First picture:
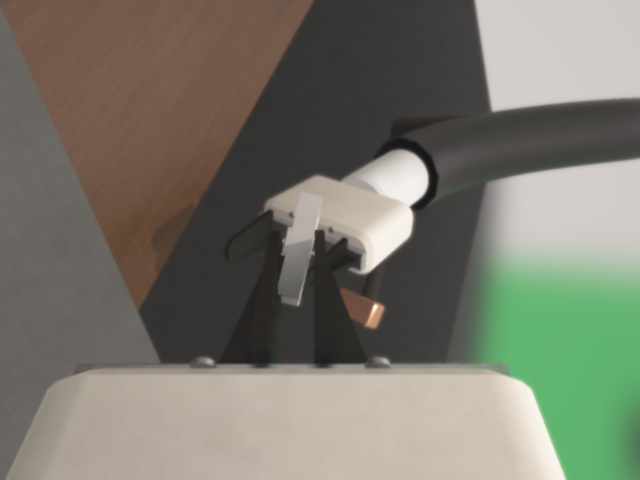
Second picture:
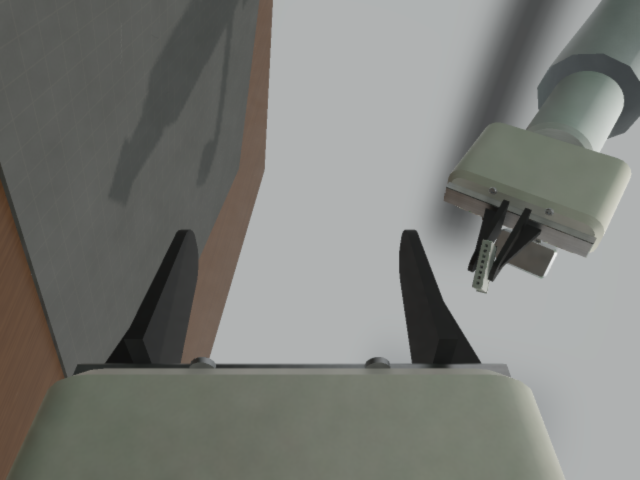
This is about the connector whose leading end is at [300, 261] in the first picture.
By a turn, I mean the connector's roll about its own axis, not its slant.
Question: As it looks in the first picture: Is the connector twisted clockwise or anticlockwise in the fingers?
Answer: Clockwise

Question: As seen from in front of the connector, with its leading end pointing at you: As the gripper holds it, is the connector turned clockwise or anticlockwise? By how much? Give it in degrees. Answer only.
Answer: 13 degrees anticlockwise

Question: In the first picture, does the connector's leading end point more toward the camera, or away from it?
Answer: Away

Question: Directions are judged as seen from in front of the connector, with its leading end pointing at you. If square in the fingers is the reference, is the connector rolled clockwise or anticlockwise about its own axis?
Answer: Anticlockwise

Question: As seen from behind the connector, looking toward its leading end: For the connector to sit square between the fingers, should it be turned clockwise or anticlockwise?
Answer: Anticlockwise
